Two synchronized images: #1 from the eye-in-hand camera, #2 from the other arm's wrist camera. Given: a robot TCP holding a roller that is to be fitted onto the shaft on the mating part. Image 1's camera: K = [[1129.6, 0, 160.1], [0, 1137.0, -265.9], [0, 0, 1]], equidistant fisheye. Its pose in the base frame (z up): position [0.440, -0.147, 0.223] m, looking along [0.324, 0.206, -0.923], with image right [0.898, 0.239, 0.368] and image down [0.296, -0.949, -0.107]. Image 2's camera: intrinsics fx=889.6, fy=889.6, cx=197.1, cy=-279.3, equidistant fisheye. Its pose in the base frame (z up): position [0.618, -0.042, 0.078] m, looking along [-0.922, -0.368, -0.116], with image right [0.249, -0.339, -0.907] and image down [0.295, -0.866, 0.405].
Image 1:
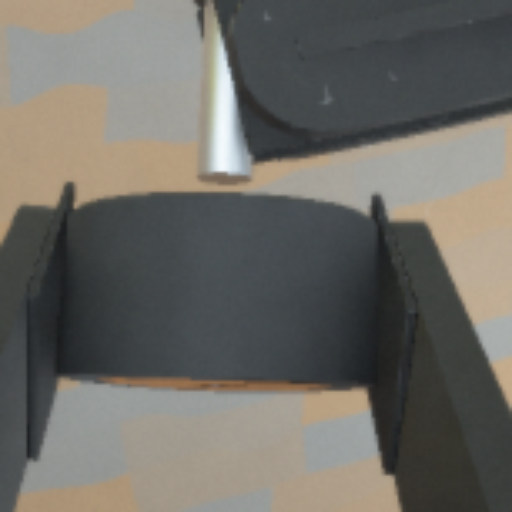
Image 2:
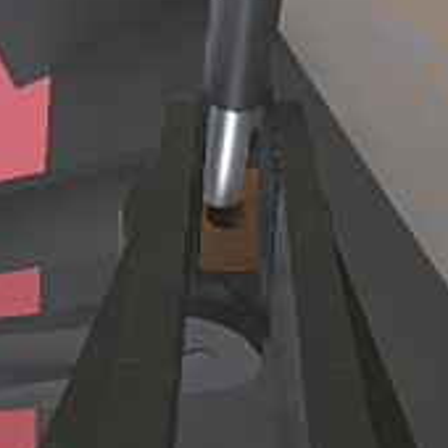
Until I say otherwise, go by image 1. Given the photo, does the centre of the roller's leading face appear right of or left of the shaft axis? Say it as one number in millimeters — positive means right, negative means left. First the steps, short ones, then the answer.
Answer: Leading end at (221, 222), shaft at (224, 178)
Gap along the axis ≈ 5.6 mm
Pushed straight on, it lands at (223, 181)
Its miss has a component of 0.6 px left
Scale that way ≈ 7.66 px/mm
Offset = 0.6 / 7.66 = 0.1 mm
So: -0.1
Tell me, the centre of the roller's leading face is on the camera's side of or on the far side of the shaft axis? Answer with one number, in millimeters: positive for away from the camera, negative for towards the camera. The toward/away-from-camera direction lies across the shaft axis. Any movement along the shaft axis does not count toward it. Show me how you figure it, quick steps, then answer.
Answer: Image 1: leading end at (221, 222), shaft at (224, 178)
Image 2: leading end at (227, 214), shaft at (220, 193)
Let g be the gap along the axis, d the offset away from image 1's camera, and s the offset to the right in image 1
s ≈ -0.1 mm
In image 1 it looks 5.8 mm out along the axis: 0.97 g + 0.22 d = 5.8
In image 2 it looks 1.8 mm across the axis (right is positive): 0.99 d - 0.12 s = 1.8
Solving: g = 5.6 mm, d = 1.8 mm
So: +1.8
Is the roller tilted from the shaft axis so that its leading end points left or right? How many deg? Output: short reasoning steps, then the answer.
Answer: Leading end at (221, 222)
20 mm back along its center line: (215, 373)
If it were straight, that would be at (214, 373)
The difference has a component of 1.2 px right
At about 8.01 px/mm, that's 1.2 / 8.01 = 0.1 mm
Its back end leans asin(0.1 / 20) = 0° that way
So: 0°
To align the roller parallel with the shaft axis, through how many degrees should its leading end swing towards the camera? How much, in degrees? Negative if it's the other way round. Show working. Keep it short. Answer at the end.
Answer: If it were straight, the roller would be seen about 79° from end-on
It's seen about 79° from end-on
Its back end leans 79 - 79 = 0°
So: 0
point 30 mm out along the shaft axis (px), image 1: (213, 406)
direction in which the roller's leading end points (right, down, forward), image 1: [0.05, -0.82, 0.58]
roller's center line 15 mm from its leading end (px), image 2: (220, 262)
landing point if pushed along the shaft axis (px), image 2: (230, 194)
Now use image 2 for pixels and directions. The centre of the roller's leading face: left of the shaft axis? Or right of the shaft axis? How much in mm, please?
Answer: right, 1.8 mm
